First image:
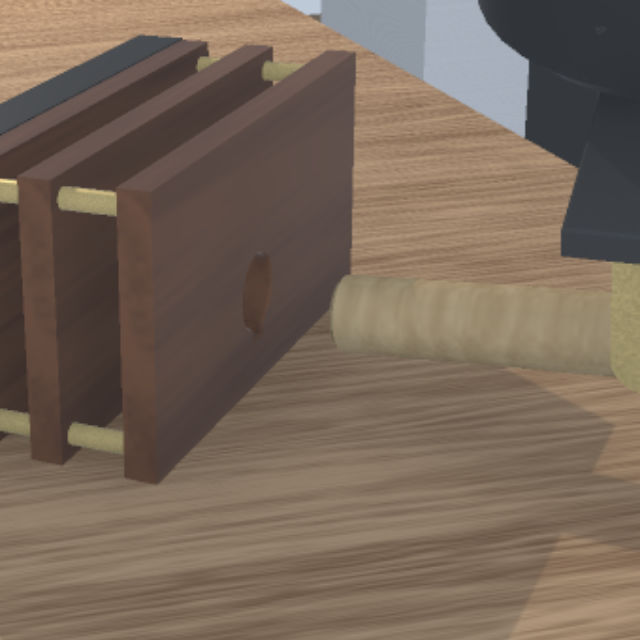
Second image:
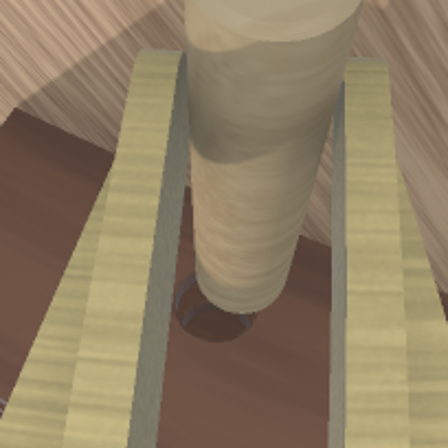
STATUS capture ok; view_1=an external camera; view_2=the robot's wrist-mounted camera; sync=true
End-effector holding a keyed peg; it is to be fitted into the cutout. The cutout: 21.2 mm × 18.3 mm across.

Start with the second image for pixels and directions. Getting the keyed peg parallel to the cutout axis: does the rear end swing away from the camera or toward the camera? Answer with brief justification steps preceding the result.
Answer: Tip at [241, 271]
50 mm back along its center line: [253, 167]
If it were straight, that would be at [252, 139]
The difference has a component of 26.9 px toward the camera
At about 5.88 px/mm, that's 26.9 / 5.88 = 4.6 mm
Its rear end leans asin(4.6 / 50) = 5° that way, so its tip points away from the camera
Final answer: Away

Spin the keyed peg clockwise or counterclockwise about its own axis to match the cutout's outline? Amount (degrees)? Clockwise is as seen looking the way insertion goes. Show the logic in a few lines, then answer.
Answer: Across its tip, its midline runs from [205, 285] to [276, 258]
Matched to the cutout, that would run from [206, 255] to [276, 287]
So it's rolled about 48° counterclockwise
Final answer: Clockwise, 48 deg

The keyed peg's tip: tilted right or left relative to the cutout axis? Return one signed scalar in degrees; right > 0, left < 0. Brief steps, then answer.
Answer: Tip at [241, 271]
50 mm back along its center line: [253, 167]
If it were straight, that would be at [252, 139]
The difference has a component of 1.8 px right
At about 6.89 px/mm, that's 1.8 / 6.89 = 0.3 mm
Its rear end leans asin(0.3 / 50) = 0° that way
Final answer: 0

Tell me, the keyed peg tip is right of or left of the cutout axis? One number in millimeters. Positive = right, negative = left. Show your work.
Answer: Tip at [241, 271], cutout at [216, 302]
Gap along the axis ≈ 22.8 mm
Pushed straight in, it lands at [237, 310]
Its miss has a component of 22.2 px right
Scale that way ≈ 4.49 px/mm
Offset = 22.2 / 4.49 = 4.9 mm
Final answer: 4.9
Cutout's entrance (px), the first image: [257, 291]
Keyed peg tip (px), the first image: [341, 312]
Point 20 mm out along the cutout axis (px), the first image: [337, 302]
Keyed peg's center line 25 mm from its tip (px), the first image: [447, 321]
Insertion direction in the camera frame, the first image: [-0.88, -0.13, 0.46]
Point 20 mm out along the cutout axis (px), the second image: [216, 267]
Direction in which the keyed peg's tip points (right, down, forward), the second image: [-0.03, 0.57, 0.82]
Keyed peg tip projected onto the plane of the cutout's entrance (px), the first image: [249, 299]

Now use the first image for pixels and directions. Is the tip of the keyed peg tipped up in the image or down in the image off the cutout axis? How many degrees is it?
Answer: Down, 3 deg

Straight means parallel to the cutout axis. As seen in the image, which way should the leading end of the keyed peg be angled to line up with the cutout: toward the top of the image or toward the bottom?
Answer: top

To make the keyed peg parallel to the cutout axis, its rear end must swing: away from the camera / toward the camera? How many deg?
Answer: Away, 4 deg

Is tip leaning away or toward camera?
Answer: away

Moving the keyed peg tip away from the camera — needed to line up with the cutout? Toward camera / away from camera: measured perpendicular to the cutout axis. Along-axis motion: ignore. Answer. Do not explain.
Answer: Yes

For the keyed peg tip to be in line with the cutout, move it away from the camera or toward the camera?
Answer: Away
